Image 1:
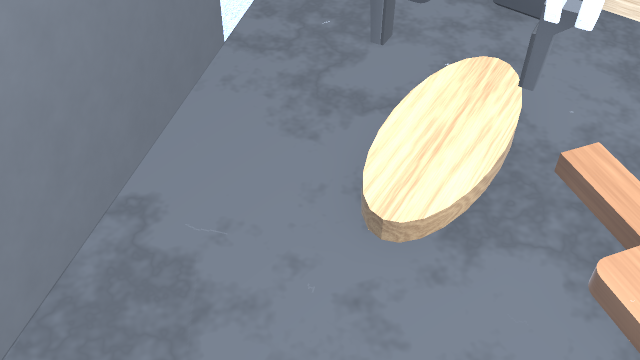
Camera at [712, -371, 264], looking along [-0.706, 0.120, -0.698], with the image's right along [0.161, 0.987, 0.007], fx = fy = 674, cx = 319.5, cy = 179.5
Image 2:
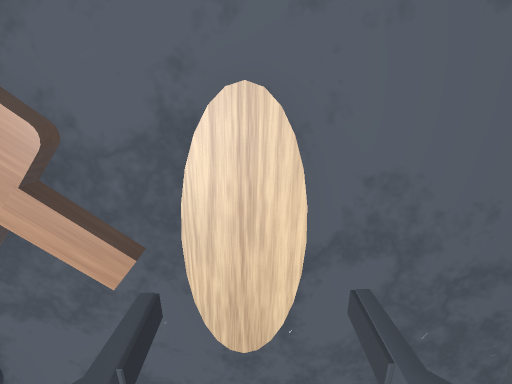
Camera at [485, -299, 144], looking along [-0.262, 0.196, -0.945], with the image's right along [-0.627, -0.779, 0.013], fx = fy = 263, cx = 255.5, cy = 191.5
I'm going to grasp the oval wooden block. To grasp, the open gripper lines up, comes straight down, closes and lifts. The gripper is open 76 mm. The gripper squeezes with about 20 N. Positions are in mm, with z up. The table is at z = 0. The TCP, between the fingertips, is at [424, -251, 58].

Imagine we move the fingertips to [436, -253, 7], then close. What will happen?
It's held firmly, and lifts cleanly.
